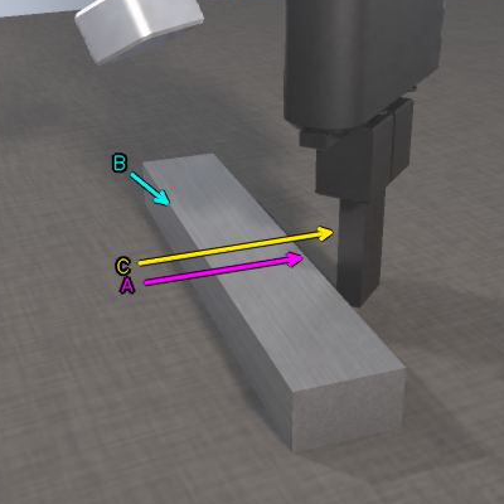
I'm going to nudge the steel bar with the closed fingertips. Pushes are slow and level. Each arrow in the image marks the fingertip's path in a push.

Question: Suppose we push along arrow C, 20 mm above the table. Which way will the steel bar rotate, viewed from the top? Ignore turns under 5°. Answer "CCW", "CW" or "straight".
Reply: CW
